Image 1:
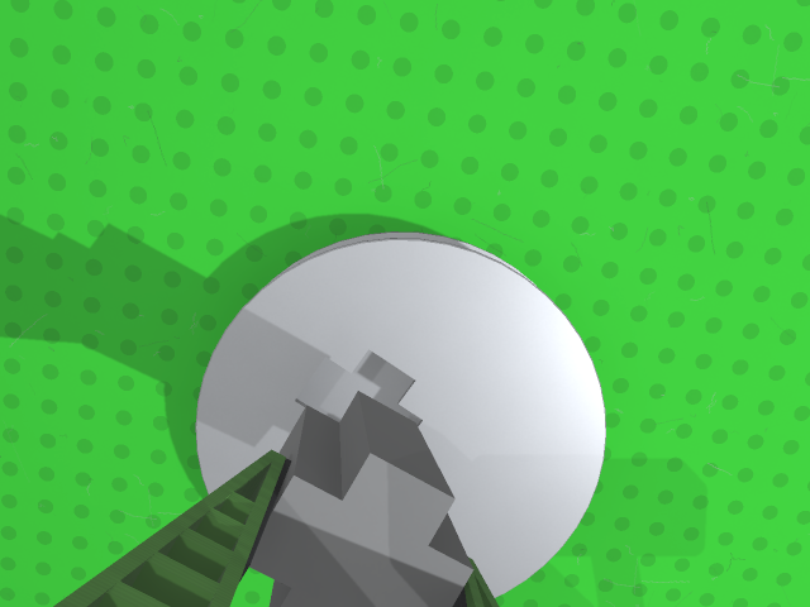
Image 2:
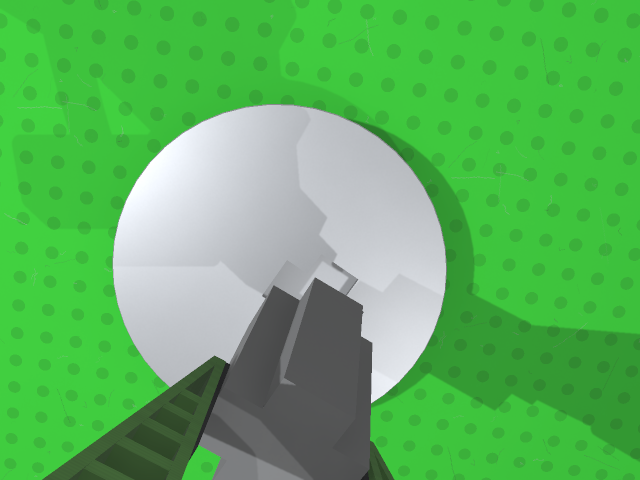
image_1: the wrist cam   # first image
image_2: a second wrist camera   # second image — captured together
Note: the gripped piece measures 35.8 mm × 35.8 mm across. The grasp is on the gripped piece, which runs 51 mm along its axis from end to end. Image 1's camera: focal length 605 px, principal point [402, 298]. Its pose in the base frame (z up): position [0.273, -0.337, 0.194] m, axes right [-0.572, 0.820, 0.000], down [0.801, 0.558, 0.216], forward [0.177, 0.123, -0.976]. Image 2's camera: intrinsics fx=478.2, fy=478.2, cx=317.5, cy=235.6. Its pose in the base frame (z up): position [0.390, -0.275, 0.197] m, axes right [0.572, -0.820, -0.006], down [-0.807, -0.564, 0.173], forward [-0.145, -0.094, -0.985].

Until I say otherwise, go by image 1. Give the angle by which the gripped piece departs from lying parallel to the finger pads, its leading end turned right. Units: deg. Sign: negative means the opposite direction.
-1.7
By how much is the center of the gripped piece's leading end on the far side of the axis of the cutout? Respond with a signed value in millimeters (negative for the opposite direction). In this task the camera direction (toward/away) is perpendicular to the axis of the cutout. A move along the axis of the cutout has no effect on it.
+1
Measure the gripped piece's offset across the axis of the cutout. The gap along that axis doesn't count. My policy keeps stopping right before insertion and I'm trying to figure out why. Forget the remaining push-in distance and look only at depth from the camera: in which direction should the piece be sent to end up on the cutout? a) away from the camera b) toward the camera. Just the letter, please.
b
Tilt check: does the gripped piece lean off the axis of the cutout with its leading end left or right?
Left
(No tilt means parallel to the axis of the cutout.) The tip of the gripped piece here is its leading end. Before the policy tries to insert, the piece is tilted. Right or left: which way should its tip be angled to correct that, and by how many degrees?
Right, 4.9 degrees
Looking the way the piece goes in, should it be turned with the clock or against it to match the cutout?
With it
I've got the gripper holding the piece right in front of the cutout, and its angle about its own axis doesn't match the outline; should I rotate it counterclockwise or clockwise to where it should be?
Rotate it 3.9° clockwise.
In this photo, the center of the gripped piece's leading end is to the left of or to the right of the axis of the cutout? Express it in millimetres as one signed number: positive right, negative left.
+1
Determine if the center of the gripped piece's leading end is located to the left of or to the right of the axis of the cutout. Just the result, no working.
Right
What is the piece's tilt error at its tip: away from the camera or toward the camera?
The tip is off by 10.1° away from the camera.
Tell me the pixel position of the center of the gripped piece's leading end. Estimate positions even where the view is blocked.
[351, 467]
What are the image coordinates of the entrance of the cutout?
[359, 410]
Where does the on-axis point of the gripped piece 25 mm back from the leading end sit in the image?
[355, 506]
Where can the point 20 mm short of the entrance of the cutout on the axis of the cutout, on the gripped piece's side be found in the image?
[354, 439]
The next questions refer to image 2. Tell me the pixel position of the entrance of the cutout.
[313, 304]
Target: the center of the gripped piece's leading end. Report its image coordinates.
[309, 334]
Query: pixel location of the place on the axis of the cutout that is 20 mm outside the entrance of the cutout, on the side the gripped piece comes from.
[312, 322]
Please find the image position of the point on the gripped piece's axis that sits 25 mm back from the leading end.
[297, 382]
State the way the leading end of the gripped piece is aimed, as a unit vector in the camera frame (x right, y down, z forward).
[0.12, -0.32, 0.94]
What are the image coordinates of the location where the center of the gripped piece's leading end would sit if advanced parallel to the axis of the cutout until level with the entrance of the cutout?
[311, 301]
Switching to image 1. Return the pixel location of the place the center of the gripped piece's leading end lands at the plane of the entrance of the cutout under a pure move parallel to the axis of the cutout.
[360, 414]
